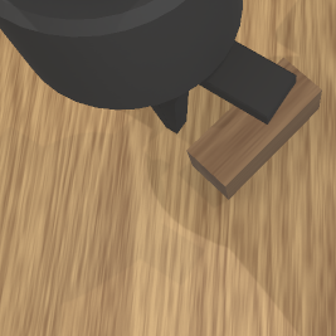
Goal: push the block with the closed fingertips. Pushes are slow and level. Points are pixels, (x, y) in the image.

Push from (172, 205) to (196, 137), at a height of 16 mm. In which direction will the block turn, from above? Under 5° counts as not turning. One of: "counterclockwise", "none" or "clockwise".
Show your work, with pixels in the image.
In the image, it goes mostly up.
The center of mass is at (256, 128).
The push's line passes left of the center of mass.
Pushing up, left of the center of mass, turns it clockwise.
Answer: clockwise
